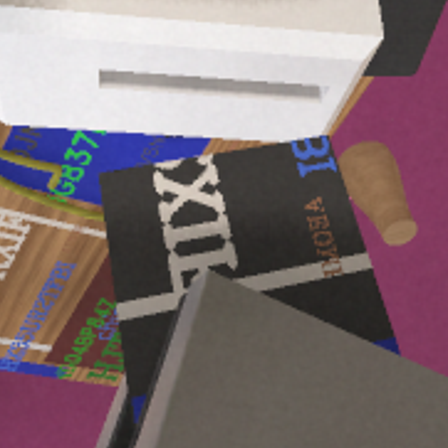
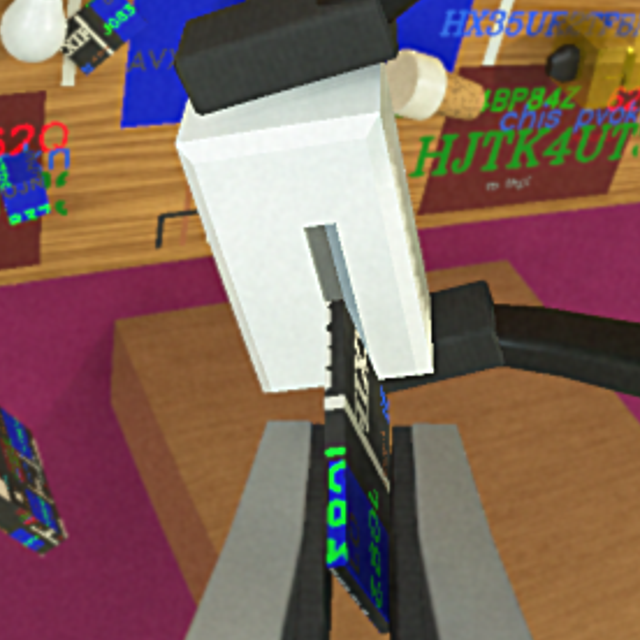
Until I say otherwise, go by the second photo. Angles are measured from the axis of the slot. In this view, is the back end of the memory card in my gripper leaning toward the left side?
No

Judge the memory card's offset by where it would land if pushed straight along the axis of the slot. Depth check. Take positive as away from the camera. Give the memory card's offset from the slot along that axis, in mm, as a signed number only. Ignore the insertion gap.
-1

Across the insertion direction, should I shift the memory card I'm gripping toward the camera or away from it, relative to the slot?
I should shift it away from the camera.

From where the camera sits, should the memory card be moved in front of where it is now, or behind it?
behind

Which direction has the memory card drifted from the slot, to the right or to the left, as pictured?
It has drifted to the right.

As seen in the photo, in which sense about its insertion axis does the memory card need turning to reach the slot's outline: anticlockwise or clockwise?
clockwise

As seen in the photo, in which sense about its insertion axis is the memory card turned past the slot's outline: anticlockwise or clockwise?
anticlockwise

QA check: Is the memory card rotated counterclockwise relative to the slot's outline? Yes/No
Yes

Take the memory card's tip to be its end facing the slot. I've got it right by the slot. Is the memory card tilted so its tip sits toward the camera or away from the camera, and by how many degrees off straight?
Tip toward the camera, 12.7°

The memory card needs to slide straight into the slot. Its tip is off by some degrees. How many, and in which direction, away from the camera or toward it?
12.7 degrees, toward the camera.

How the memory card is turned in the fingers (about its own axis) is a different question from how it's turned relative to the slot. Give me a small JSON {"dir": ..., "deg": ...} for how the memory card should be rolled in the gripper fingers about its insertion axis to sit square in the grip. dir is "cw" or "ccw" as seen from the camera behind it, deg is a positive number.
{"dir": "cw", "deg": 14.0}
